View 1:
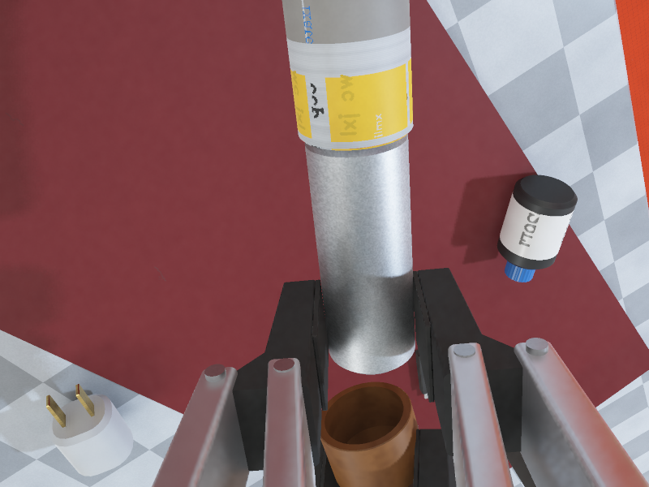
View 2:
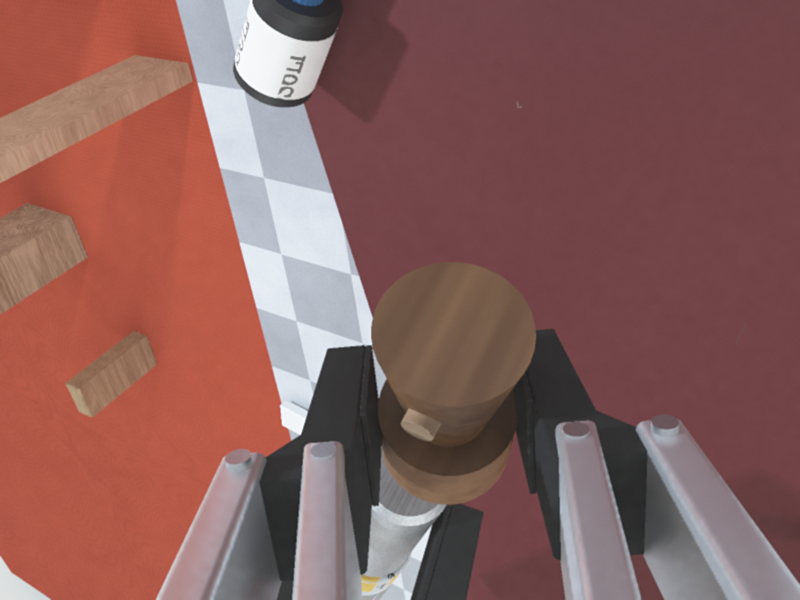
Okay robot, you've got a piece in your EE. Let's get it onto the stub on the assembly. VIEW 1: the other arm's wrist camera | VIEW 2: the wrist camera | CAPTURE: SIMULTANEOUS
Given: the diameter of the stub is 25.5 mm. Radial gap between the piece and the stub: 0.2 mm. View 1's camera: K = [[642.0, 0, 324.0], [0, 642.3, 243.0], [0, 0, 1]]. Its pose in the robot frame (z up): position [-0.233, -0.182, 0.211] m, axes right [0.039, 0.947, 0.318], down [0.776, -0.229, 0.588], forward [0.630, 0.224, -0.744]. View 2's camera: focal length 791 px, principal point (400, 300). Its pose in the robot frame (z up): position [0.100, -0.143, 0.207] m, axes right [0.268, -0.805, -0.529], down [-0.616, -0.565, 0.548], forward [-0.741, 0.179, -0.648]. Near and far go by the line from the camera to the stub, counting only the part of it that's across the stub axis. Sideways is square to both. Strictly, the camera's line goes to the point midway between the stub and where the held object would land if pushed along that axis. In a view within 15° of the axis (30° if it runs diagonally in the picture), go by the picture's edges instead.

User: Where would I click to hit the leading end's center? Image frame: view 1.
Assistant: (363, 414)

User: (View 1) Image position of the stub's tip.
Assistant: (372, 350)

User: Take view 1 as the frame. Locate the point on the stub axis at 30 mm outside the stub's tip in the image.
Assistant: (377, 424)

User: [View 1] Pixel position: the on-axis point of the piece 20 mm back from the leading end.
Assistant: (378, 459)

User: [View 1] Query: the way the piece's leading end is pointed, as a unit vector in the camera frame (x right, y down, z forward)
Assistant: [-0.28, -0.86, -0.42]

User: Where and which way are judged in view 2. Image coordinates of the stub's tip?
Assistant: (408, 477)

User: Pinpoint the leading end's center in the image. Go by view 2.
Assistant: (445, 442)

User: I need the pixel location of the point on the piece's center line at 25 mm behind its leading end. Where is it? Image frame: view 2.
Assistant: (448, 400)

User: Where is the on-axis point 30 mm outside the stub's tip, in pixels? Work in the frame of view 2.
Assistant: (430, 437)

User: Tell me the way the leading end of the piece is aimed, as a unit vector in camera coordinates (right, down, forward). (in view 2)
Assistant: [0.02, 0.52, 0.85]

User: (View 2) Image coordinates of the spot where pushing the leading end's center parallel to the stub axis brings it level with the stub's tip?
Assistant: (424, 476)

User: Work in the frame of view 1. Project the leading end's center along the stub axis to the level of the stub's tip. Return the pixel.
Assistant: (357, 347)

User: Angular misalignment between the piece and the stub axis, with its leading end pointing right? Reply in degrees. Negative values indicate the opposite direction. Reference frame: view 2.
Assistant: 10

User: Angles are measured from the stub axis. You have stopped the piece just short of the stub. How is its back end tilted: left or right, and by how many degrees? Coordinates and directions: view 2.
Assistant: Left, 10°

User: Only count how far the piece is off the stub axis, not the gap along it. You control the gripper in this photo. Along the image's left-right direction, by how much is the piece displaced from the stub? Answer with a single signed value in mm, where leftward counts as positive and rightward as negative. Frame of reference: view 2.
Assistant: -3.7 mm

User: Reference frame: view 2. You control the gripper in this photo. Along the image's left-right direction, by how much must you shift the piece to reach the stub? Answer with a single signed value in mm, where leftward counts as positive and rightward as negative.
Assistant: +3.7 mm

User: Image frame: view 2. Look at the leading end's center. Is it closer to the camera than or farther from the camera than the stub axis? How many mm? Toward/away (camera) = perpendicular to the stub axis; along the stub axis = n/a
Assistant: 2.5 mm farther
